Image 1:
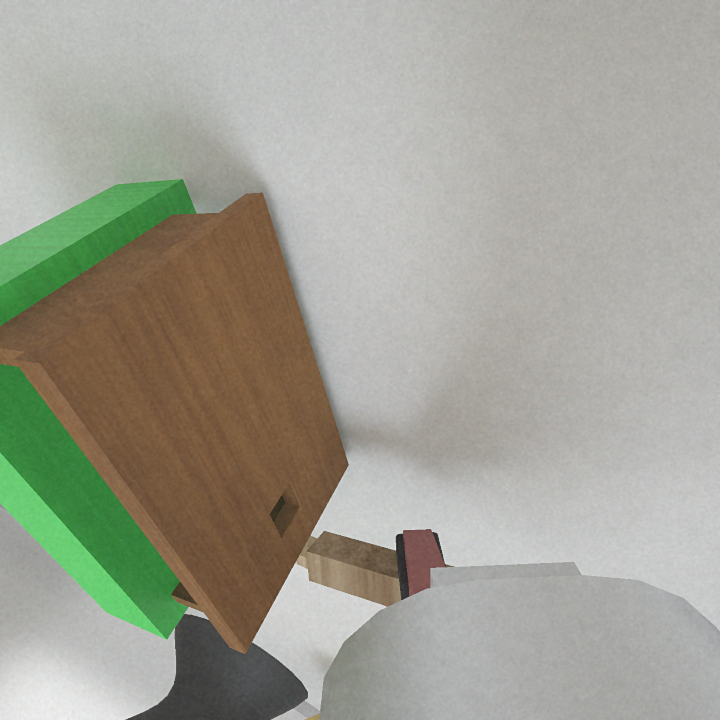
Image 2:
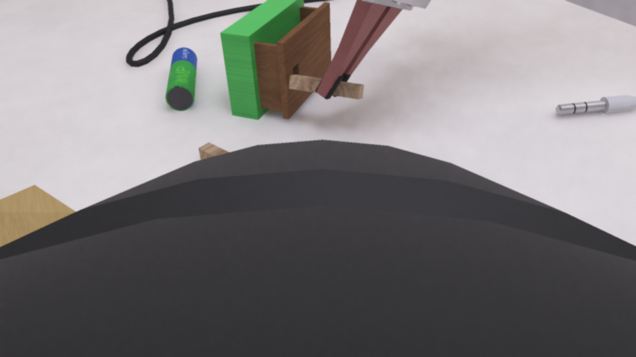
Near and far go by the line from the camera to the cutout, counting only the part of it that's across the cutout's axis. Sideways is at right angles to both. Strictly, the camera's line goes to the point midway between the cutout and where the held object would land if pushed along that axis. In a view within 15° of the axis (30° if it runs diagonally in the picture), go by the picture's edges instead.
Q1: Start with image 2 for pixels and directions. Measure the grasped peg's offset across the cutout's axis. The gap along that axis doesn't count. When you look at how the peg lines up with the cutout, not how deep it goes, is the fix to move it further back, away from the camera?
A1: Yes
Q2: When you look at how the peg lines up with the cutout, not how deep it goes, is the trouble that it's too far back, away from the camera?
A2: No
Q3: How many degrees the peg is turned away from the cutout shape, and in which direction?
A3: 21° clockwise
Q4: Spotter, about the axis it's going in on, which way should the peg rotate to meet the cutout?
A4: Counterclockwise
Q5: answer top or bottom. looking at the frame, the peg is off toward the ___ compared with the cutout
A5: bottom
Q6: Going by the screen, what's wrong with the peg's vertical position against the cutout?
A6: It's low
